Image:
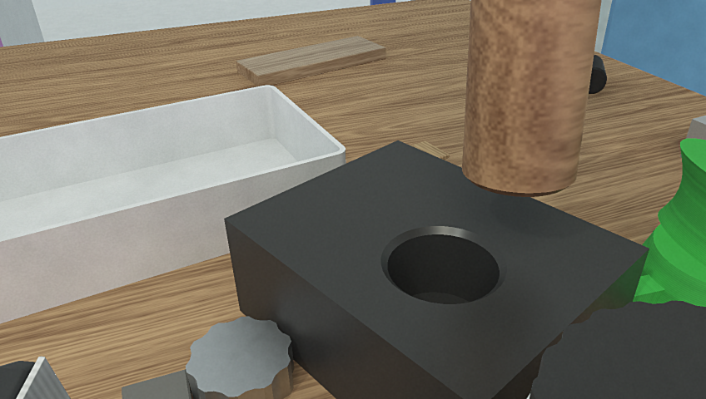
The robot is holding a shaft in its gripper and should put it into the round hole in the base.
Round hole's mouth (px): (443, 261)
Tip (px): (517, 177)
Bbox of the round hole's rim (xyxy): [387, 229, 500, 299]
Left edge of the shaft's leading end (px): (468, 174)
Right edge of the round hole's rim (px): (500, 269)
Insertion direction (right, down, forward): [0.02, 0.85, 0.53]
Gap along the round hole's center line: 25.5 mm
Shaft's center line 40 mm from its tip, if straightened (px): (538, 40)
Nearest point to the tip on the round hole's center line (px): (448, 190)
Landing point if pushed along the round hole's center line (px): (506, 247)
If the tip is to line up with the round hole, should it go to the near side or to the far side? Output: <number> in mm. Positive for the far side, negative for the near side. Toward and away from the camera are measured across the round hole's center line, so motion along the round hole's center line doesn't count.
-11.3
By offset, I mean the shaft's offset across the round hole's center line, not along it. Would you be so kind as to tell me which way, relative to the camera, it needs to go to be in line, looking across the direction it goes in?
Toward the camera
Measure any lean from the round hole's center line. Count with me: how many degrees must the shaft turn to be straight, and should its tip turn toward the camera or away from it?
8 degrees, away from the camera.
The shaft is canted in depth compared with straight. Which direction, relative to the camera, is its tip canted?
Toward the camera
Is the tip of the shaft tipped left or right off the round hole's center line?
Right
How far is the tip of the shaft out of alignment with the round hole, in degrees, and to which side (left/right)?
2 degrees, right
